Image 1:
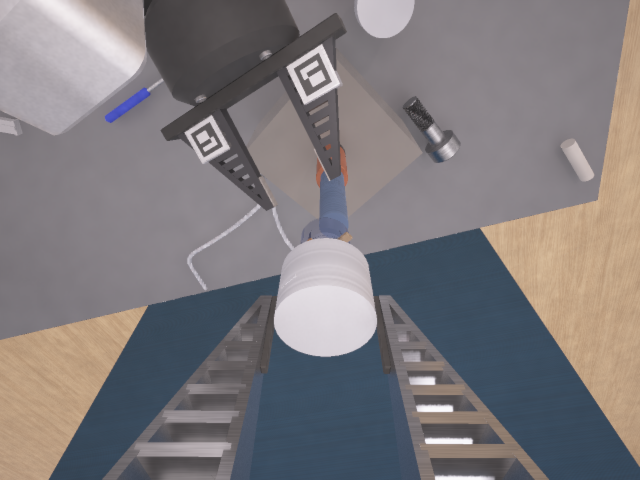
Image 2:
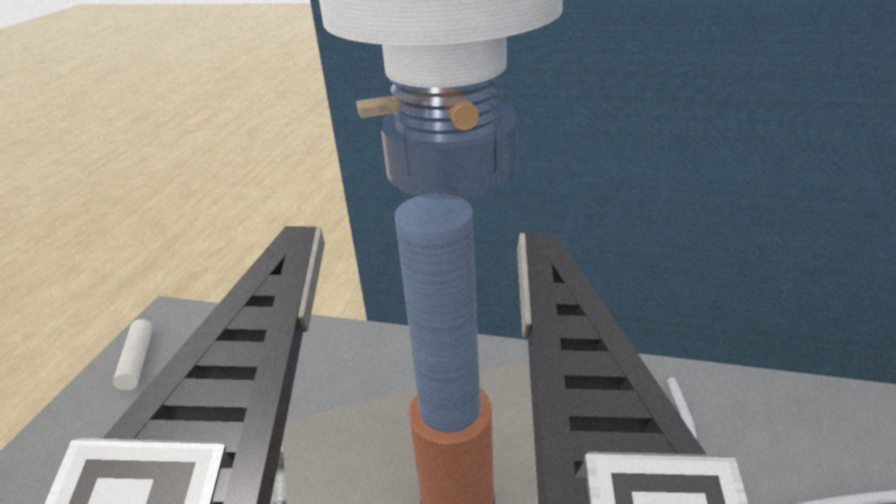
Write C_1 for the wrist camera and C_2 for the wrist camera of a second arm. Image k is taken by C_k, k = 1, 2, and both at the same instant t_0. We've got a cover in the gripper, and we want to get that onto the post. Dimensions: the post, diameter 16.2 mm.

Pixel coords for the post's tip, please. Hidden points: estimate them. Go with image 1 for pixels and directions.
[333, 225]

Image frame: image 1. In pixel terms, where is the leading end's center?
[325, 238]

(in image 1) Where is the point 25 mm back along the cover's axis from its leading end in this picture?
[325, 268]

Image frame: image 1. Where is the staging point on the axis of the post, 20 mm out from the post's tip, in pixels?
[334, 247]

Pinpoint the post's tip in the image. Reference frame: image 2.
[433, 212]

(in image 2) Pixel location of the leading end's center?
[452, 167]

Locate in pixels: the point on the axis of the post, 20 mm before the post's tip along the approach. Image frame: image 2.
[425, 121]

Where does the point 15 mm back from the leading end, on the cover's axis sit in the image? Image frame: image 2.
[447, 93]

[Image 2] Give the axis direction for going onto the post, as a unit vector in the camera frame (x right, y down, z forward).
[0.05, 0.83, 0.56]

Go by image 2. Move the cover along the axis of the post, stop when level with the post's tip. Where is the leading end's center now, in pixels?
[454, 215]

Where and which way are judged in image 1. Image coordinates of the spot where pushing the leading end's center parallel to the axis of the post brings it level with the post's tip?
[325, 227]

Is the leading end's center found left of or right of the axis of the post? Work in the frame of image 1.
Left

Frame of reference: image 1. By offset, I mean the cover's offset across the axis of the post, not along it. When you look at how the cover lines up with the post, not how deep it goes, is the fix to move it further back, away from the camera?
No

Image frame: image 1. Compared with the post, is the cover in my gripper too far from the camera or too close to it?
It's too far from the camera.

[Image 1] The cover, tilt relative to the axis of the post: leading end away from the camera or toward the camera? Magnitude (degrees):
0°
